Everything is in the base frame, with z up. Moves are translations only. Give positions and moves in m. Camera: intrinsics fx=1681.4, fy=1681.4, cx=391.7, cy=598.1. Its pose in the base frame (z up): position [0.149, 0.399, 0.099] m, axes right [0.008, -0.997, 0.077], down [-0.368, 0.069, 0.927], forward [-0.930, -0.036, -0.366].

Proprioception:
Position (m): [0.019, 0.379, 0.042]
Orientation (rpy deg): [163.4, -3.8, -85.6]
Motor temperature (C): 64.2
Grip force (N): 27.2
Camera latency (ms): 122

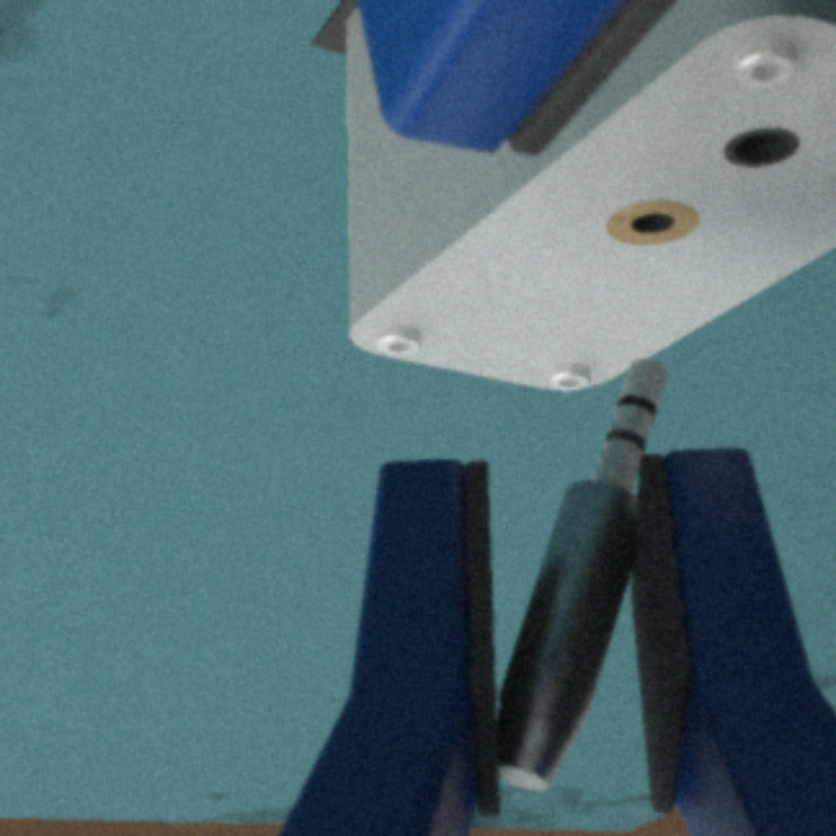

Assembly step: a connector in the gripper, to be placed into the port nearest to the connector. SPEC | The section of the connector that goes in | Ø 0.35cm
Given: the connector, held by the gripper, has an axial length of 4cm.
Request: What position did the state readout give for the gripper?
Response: [0.019, 0.379, 0.042]
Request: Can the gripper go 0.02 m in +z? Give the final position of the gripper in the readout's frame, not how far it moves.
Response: [0.019, 0.379, 0.062]
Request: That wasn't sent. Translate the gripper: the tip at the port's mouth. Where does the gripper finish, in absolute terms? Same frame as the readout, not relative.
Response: [0.018, 0.377, 0.027]
